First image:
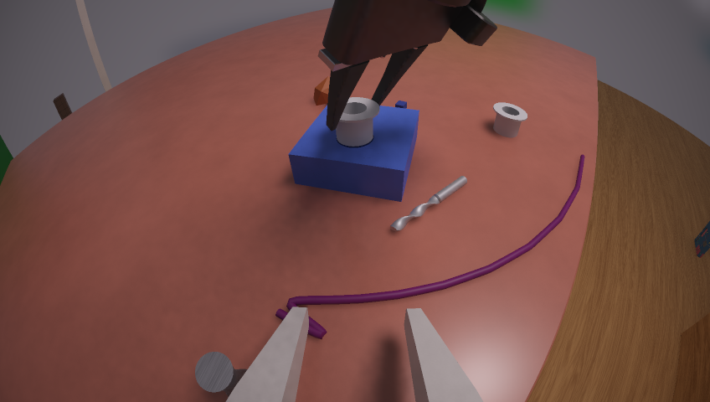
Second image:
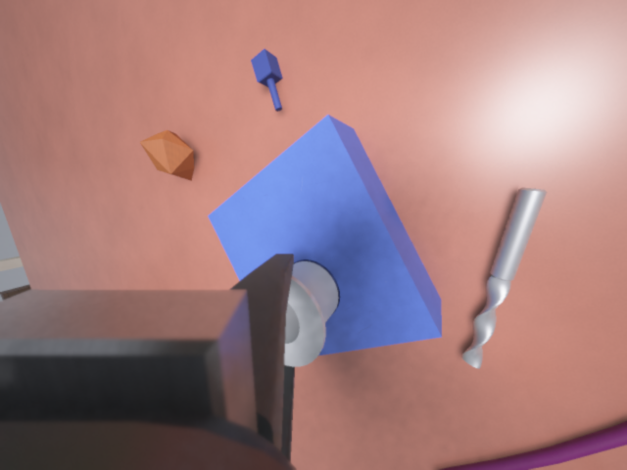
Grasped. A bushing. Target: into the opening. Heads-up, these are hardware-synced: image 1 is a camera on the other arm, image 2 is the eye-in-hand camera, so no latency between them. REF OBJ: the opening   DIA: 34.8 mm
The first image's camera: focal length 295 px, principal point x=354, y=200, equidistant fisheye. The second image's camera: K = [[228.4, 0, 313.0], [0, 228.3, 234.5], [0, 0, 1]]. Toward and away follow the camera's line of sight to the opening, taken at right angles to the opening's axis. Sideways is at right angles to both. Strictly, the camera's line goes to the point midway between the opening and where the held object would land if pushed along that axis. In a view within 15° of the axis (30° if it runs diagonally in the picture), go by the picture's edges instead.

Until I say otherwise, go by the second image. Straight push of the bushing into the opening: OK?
Yes. It's lined up and straight, so guide it straight in.
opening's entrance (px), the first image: x=355, y=137
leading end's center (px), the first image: x=354, y=136
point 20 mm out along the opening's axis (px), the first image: x=354, y=118
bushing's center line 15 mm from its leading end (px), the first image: x=354, y=122
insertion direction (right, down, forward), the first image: [0.04, 0.71, 0.70]
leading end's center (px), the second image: x=309, y=290
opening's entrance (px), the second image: x=310, y=289
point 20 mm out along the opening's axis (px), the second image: x=290, y=307
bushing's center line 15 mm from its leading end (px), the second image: x=294, y=303
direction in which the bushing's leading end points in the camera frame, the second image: [0.47, -0.22, 0.85]
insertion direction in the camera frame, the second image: [0.47, -0.22, 0.85]
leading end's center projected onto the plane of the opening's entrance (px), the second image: x=310, y=289
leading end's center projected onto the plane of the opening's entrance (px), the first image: x=354, y=137
